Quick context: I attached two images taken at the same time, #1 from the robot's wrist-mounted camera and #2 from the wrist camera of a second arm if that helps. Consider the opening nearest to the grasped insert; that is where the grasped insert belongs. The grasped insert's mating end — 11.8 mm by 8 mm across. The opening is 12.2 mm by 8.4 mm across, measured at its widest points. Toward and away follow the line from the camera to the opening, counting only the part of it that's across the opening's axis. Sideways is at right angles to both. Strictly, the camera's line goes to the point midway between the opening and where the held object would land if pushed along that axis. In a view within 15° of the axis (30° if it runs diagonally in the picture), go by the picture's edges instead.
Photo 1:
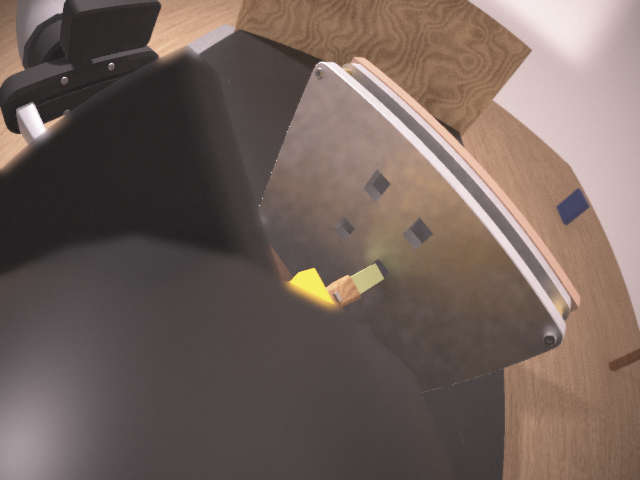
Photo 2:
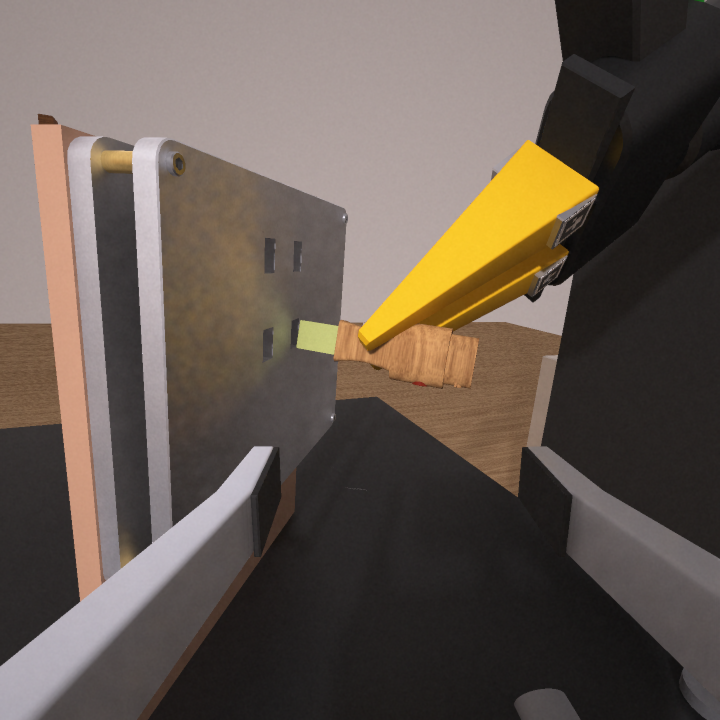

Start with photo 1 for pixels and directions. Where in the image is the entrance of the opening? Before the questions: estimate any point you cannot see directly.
(376, 271)
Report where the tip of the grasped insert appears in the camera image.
(372, 274)
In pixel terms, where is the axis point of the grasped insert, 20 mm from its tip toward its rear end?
(341, 293)
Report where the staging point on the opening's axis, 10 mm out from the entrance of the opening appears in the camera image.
(363, 280)
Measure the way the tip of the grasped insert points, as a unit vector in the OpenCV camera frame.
[0.76, -0.33, 0.57]
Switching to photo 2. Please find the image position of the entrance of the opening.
(294, 333)
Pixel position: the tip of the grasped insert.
(301, 334)
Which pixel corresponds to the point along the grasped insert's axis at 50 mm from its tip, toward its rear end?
(416, 353)
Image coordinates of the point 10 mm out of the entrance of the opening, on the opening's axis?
(316, 336)
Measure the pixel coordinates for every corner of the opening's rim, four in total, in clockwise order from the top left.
(291, 320), (299, 318), (298, 345), (290, 349)
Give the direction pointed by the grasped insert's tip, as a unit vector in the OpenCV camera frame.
[-0.95, -0.17, 0.27]
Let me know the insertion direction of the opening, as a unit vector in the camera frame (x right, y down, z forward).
[-0.97, -0.13, 0.22]
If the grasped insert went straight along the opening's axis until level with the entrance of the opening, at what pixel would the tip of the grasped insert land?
(294, 333)
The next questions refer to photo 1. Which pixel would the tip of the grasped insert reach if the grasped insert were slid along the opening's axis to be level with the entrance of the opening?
(376, 271)
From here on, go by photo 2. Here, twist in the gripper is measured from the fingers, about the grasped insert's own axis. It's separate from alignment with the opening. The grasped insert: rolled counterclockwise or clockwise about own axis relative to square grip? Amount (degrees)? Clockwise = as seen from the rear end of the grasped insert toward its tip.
Counterclockwise, 24°
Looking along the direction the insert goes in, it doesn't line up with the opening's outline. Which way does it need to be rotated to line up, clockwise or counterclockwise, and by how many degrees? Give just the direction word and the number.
counterclockwise 11
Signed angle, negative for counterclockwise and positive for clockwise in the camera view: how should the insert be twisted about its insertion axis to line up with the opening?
-11°
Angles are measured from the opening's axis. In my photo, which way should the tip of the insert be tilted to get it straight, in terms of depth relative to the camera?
Toward the camera
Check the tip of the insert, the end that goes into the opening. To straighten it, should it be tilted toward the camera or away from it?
Toward the camera
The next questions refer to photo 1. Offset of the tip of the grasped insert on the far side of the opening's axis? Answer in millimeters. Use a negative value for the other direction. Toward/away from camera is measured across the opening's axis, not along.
0.0
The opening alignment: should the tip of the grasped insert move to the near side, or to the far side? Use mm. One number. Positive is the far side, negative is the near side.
0.0
